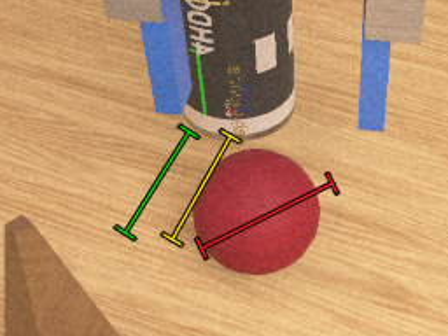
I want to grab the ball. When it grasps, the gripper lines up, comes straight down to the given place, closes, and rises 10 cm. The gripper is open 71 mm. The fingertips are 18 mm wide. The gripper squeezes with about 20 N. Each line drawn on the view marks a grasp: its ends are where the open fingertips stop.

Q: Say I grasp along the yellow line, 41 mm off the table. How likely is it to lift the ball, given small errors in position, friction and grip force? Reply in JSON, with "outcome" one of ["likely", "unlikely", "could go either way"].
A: {"outcome": "unlikely"}
